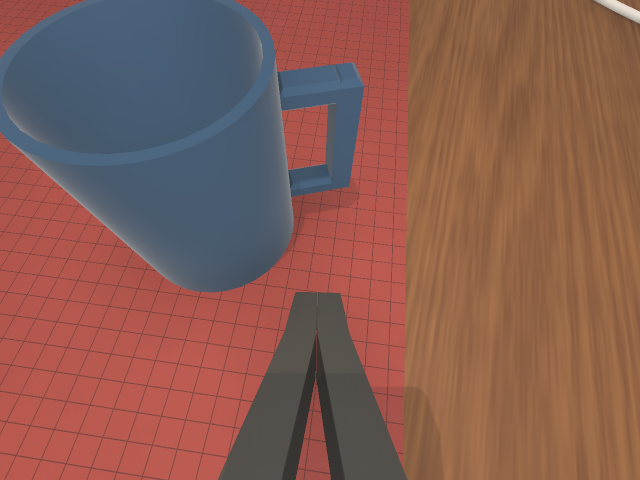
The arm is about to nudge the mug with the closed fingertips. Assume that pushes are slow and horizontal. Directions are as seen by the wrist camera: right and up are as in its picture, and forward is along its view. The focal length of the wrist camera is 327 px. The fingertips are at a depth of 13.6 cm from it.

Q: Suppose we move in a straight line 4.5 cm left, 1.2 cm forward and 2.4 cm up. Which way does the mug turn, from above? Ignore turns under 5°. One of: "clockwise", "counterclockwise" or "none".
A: clockwise
